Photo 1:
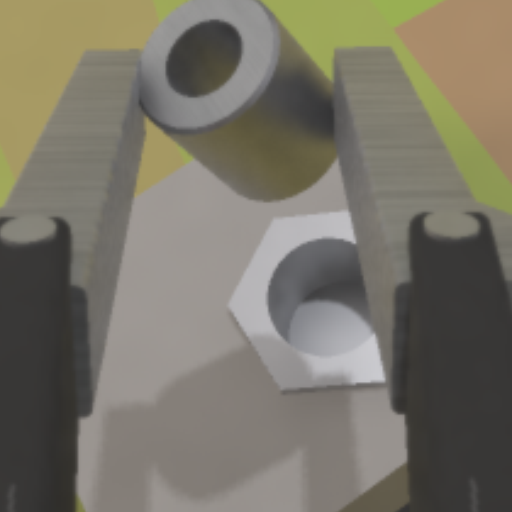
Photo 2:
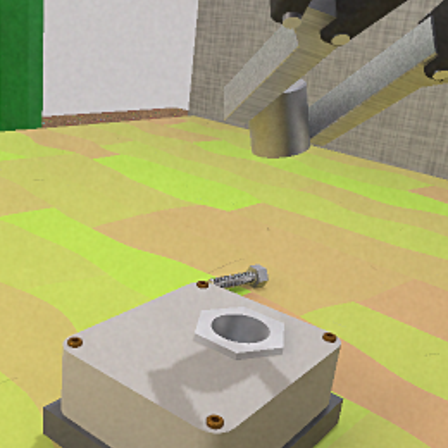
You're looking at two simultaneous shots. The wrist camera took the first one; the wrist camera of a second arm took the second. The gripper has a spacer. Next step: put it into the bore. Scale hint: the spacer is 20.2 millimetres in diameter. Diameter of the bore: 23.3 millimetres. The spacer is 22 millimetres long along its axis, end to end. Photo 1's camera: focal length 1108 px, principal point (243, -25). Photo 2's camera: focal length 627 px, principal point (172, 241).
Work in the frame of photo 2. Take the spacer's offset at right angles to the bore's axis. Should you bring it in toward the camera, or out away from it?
Out away from it
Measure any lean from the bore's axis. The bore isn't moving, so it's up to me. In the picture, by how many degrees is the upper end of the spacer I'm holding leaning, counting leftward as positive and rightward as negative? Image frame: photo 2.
12.1°
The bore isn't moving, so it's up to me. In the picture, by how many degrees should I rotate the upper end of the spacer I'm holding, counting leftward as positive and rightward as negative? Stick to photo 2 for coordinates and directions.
-12.1°
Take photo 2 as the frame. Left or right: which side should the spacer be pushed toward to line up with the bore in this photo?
left
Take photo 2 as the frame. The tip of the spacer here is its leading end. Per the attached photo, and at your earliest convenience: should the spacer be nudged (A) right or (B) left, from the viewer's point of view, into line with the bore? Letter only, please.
B
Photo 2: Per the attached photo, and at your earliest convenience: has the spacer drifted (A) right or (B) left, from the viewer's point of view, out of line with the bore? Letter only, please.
A
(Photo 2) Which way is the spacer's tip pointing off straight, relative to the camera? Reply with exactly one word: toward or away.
away
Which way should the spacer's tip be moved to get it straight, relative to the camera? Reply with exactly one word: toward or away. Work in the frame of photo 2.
toward
